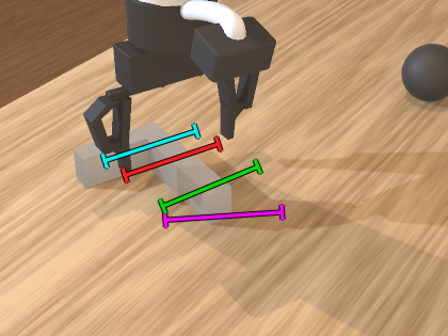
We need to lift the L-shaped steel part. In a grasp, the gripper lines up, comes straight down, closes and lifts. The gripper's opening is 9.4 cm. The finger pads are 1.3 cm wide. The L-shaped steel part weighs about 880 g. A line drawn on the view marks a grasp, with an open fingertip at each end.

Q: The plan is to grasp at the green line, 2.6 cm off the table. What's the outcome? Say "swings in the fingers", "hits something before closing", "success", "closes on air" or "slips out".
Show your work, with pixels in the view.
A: Open fingertips: [162, 206] and [257, 166]
Way in: clear.
The fingers overlap it by 0.4 cm from their tips.
Width at the pads: 2.0 cm
Once gripped, the pads press on it head-on.
Weight: about 880 g
Center of mass: [157, 166], 6.6 cm horizontally from the middle of where it's gripped
That's more twist than the pads can resist.
Answer: swings in the fingers
